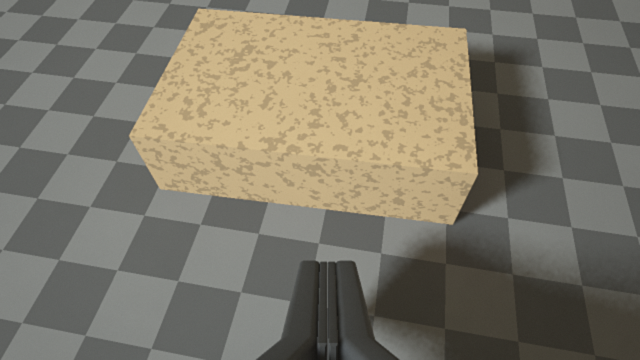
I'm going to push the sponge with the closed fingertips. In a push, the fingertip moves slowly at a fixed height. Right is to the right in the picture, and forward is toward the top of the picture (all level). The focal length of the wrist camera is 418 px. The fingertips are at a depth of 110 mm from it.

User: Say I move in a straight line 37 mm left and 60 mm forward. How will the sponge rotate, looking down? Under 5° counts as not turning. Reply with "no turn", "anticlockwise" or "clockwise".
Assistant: clockwise
